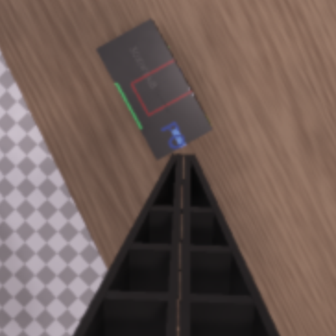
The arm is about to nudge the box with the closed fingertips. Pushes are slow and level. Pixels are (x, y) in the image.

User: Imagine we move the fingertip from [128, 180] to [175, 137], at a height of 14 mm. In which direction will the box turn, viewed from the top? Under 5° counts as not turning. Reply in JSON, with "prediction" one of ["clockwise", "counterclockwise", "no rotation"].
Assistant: {"prediction": "counterclockwise"}
